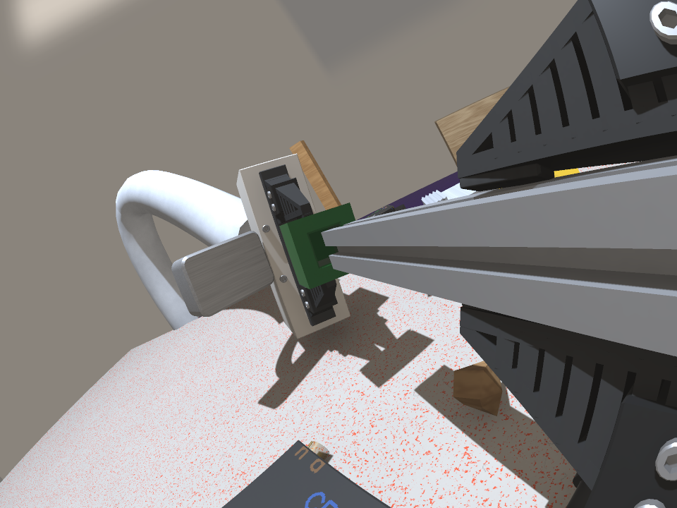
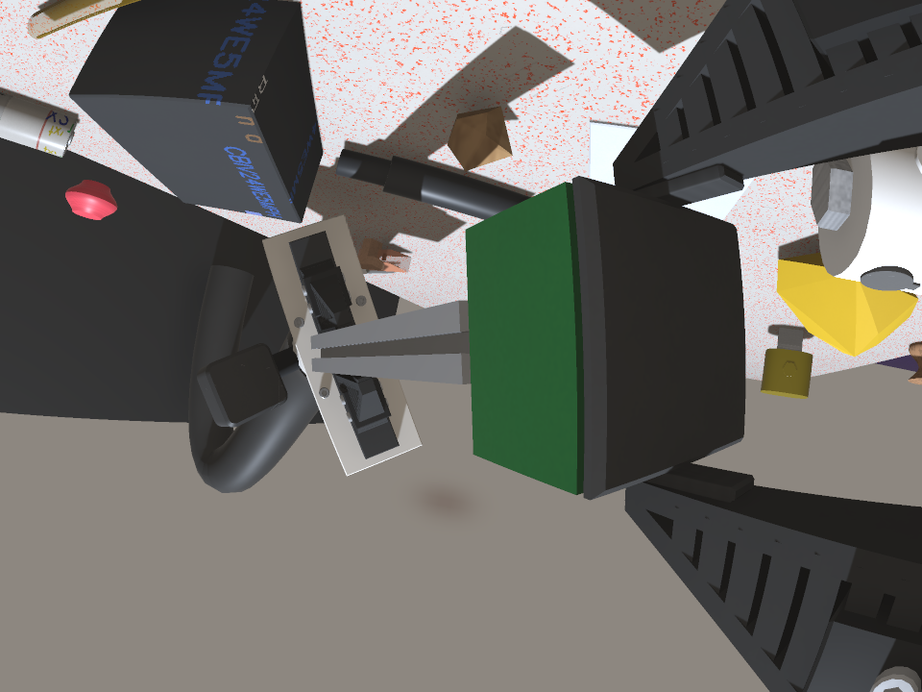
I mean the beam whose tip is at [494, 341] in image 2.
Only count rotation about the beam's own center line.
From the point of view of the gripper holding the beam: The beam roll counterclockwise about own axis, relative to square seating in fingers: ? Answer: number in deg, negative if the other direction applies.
18
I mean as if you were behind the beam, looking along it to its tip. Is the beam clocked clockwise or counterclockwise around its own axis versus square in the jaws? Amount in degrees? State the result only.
counterclockwise, 18 deg
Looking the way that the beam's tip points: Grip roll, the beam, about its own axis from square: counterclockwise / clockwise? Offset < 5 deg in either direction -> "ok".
counterclockwise
